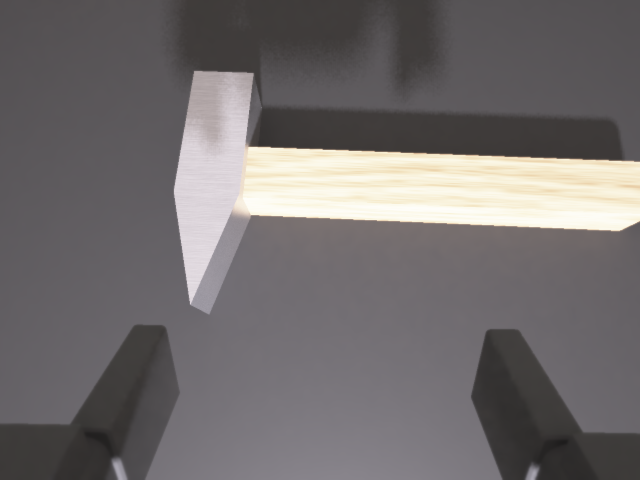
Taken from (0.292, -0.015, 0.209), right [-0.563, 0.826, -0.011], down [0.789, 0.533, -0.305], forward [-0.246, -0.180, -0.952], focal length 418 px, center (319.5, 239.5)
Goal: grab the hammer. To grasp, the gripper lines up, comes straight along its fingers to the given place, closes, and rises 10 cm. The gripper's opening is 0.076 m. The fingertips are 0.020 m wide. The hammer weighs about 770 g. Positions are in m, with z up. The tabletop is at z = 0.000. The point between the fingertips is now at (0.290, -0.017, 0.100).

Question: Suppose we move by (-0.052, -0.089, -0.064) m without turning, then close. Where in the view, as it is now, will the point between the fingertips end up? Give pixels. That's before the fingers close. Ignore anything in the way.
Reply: (229, 157)

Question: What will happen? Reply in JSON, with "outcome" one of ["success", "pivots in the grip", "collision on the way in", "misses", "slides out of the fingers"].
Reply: {"outcome": "success"}
